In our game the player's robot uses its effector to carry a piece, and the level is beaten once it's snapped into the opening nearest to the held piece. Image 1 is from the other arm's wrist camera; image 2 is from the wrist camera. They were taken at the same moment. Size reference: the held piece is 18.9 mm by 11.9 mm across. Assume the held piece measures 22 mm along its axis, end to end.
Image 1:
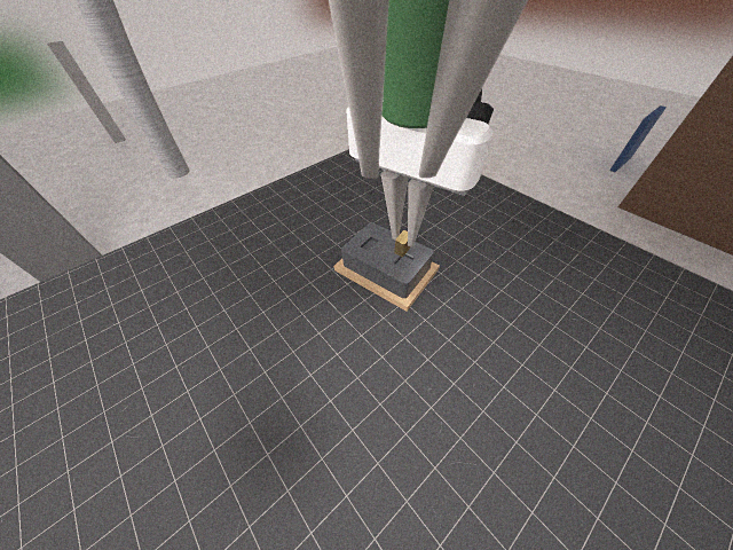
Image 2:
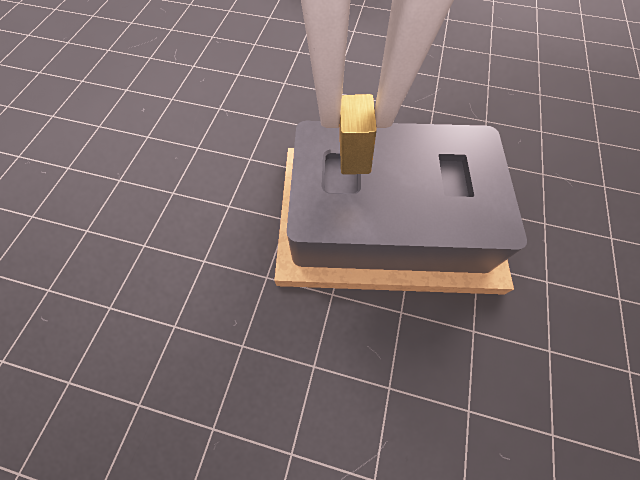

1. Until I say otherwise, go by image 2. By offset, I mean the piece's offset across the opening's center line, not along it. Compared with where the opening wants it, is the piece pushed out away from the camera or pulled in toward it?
Pulled in
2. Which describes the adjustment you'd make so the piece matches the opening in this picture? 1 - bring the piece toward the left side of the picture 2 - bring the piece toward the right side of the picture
1
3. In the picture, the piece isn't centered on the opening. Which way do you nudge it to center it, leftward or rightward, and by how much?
Leftward, 4.9 mm
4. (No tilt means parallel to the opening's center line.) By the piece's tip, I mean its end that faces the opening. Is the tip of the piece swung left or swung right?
It's swung right.
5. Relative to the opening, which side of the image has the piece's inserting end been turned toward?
Right
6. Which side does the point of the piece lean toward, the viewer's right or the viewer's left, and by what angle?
The viewer's right, 3°
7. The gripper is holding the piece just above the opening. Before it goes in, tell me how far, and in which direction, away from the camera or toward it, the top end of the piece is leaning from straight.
2 degrees, away from the camera
